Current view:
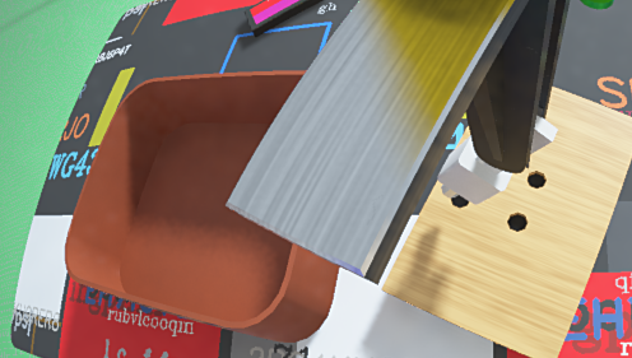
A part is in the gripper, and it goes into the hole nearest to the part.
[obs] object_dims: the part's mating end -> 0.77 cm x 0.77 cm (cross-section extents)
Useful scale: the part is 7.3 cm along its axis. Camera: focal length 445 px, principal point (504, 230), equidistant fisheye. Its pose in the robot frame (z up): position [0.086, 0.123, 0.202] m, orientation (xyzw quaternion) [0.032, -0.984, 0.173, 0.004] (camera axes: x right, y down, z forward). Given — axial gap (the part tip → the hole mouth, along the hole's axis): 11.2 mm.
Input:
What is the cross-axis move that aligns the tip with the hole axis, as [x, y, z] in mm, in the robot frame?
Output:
[-3.9, -0.8, 0.0]
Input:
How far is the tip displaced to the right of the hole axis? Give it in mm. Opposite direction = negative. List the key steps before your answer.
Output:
Tip at (449, 189), hole at (460, 198)
Gap along the axis ≈ 11.2 mm
Pushed straight in, it lands at (451, 199)
Its miss has a component of 8.8 px to the left
Scale that way ≈ 2.19 px/mm
Offset = 8.8 / 2.19 = 4.0 mm
Answer: -4.0
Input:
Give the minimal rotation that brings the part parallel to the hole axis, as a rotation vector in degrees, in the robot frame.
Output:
[6, 28, 0]
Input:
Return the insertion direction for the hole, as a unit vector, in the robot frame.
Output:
[0.00, 0.00, -1.00]
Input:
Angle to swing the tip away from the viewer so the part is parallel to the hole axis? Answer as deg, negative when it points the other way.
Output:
-14
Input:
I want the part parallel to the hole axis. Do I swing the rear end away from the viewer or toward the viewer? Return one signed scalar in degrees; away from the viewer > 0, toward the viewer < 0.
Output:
14
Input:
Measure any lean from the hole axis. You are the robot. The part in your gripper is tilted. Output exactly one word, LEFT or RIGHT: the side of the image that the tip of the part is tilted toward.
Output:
LEFT
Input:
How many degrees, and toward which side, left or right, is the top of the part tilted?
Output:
25 degrees, right
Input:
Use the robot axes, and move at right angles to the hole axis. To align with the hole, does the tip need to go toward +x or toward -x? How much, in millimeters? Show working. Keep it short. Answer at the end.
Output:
Move to the right ≈ 4.0 mm, along [-0.96, -0.28, 0.00]
Move away from the viewer ≈ -0.3 mm, along [0.28, -0.96, 0.00]
x: 4.0 × -0.96 + -0.3 × 0.28 = -3.9 mm
Answer: -x, 3.9 mm
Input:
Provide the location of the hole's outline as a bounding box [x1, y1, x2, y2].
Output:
[450, 189, 470, 207]
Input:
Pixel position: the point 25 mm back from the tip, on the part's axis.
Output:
(473, 172)
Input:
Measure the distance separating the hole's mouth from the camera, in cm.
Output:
20.4 cm
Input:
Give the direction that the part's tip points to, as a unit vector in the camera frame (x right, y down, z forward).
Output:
[-0.48, 0.18, 0.86]
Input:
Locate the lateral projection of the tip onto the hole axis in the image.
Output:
(458, 188)
